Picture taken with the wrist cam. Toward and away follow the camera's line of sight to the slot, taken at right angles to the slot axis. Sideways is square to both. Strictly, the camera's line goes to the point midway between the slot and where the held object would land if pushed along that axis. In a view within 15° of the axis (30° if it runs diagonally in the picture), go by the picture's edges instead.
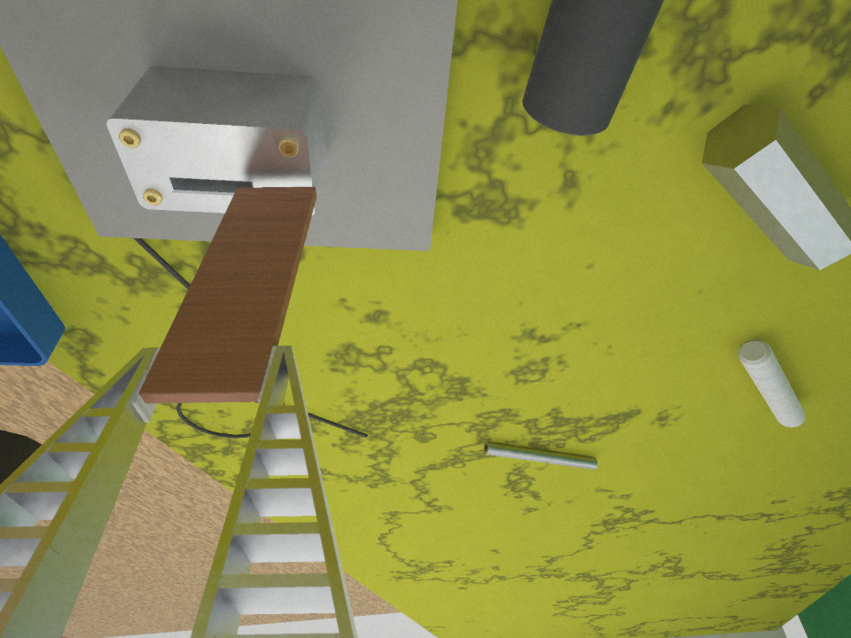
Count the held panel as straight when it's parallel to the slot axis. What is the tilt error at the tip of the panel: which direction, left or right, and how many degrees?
Right, 3°

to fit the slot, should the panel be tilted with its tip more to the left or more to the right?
left

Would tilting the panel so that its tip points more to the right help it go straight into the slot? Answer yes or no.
no

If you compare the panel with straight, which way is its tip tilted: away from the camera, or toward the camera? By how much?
Away from the camera, 4 degrees

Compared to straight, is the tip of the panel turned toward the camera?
No

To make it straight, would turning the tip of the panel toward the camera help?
Yes

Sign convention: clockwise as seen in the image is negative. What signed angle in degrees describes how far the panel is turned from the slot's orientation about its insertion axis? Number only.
5

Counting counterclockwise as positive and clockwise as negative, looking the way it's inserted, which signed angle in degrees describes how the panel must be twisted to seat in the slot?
-5°

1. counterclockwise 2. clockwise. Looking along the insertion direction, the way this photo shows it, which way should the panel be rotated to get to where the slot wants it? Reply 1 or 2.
2

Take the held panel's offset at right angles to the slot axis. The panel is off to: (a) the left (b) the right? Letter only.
b

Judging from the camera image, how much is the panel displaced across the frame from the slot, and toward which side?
18 mm toward the right

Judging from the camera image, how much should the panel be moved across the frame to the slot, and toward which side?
18 mm toward the left

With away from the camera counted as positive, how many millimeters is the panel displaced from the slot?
-12 mm

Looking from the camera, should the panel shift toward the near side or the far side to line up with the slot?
Far side
